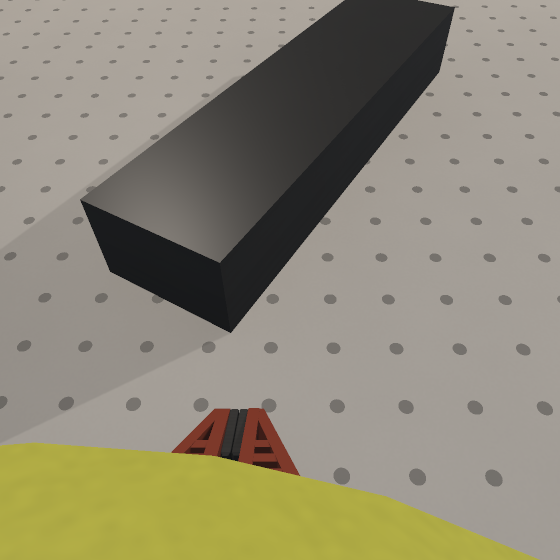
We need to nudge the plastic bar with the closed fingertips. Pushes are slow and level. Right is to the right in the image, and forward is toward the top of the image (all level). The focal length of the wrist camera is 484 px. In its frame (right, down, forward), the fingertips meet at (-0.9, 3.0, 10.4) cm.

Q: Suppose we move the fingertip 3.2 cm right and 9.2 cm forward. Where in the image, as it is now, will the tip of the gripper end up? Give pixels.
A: (349, 161)

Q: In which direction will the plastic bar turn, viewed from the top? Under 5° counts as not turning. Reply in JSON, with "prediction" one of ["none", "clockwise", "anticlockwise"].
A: {"prediction": "none"}
